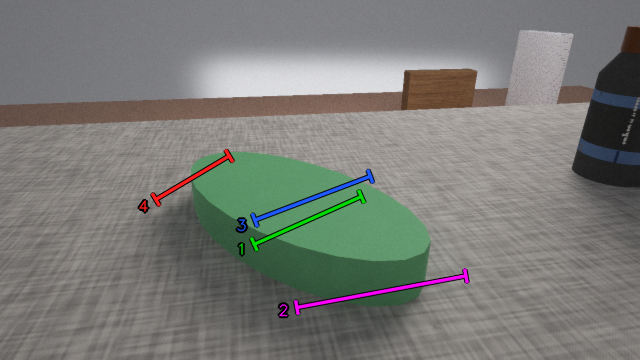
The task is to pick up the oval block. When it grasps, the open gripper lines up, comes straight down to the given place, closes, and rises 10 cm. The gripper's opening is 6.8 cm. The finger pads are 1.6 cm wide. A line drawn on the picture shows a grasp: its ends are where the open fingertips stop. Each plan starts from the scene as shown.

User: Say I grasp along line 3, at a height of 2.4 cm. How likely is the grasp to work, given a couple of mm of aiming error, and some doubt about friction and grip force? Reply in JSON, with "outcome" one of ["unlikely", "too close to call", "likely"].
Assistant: {"outcome": "unlikely"}

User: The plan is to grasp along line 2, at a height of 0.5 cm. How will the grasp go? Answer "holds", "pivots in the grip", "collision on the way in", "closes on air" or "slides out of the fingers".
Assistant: slides out of the fingers
